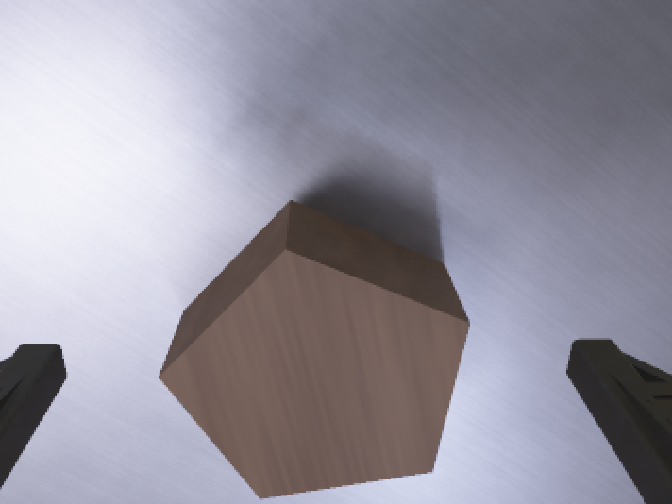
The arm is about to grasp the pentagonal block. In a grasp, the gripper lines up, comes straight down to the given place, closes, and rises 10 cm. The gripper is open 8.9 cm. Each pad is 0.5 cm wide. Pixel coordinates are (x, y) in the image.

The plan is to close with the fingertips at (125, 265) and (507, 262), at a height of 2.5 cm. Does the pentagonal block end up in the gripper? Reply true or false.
false
